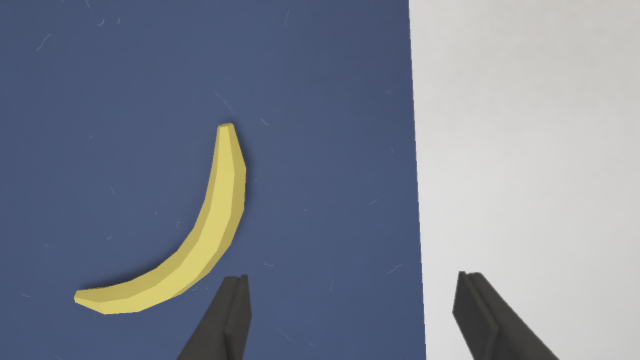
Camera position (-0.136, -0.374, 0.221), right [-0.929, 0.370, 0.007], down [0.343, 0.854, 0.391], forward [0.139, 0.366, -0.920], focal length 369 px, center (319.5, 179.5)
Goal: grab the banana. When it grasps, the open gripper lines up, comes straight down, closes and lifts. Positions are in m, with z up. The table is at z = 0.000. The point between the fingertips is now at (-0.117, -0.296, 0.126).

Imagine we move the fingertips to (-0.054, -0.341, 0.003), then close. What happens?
It's held firmly, and lifts cleanly.

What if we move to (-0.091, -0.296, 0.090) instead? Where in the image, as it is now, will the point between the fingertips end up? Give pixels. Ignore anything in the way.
(287, 253)

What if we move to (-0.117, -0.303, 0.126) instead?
(344, 276)

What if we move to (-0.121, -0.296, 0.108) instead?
(358, 256)

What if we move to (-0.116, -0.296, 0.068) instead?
(341, 209)

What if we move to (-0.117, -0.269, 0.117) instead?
(374, 329)

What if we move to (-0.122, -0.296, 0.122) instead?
(366, 280)

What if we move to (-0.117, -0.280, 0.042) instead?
(348, 211)
